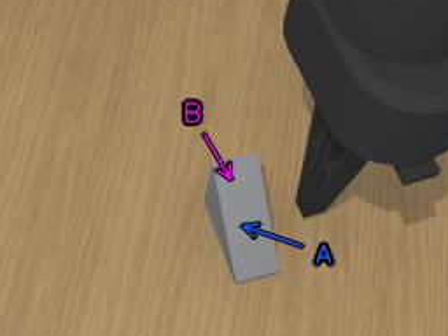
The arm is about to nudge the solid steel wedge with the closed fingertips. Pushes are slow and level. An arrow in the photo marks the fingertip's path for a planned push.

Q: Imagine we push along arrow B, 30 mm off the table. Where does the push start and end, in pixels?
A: From [204, 134] to [230, 178]

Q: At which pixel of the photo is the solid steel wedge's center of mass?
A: [239, 212]

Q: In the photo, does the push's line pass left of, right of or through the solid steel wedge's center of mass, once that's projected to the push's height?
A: Through it

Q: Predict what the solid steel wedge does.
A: It slides along with almost no turn.
